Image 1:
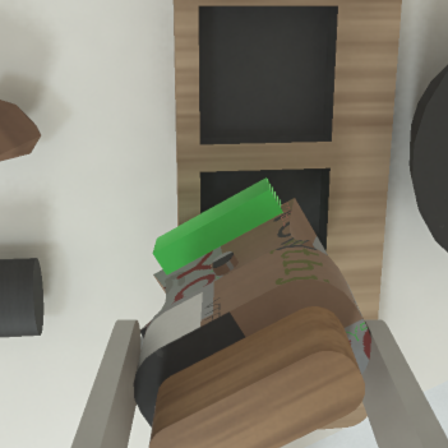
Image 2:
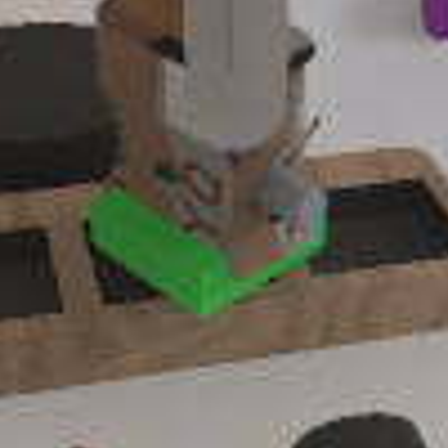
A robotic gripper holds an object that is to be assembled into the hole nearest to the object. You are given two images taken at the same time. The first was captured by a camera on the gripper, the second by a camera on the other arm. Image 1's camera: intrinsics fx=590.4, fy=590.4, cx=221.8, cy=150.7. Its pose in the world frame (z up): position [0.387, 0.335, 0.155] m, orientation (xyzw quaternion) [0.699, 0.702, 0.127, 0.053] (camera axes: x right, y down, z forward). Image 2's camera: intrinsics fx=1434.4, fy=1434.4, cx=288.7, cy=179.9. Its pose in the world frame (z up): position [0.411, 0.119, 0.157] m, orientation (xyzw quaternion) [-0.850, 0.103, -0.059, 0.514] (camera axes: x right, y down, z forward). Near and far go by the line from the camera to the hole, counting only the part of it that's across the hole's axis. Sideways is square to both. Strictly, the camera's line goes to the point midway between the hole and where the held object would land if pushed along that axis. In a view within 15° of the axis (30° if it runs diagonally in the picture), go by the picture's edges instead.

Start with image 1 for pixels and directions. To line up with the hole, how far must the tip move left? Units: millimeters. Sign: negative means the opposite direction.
-8

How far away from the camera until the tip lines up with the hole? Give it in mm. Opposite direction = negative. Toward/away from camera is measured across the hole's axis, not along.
-3

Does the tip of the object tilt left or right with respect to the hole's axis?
right

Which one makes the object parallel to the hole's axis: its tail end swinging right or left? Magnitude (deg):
right, 5°

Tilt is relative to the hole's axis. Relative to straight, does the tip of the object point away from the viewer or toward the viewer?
away

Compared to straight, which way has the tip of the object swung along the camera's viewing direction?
Away from the camera

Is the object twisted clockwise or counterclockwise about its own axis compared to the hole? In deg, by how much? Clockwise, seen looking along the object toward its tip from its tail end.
counterclockwise, 30°

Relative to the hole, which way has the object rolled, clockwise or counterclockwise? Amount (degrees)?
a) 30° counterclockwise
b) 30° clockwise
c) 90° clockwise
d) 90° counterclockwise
a

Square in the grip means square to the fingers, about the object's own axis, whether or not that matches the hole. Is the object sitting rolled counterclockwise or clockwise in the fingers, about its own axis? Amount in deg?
counterclockwise, 30°
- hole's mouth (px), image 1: [264, 231]
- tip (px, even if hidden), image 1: [242, 256]
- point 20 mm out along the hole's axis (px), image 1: [279, 265]
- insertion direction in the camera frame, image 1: [-0.10, -0.25, 0.96]
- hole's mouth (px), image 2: [175, 250]
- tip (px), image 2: [208, 249]
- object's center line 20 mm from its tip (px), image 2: [206, 162]
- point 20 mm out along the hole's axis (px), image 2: [171, 160]
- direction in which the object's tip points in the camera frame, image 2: [-0.01, 0.83, 0.55]
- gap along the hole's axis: 3 mm
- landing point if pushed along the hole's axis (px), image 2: [208, 262]
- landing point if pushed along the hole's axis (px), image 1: [240, 251]

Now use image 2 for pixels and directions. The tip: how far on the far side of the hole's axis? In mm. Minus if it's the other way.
-5
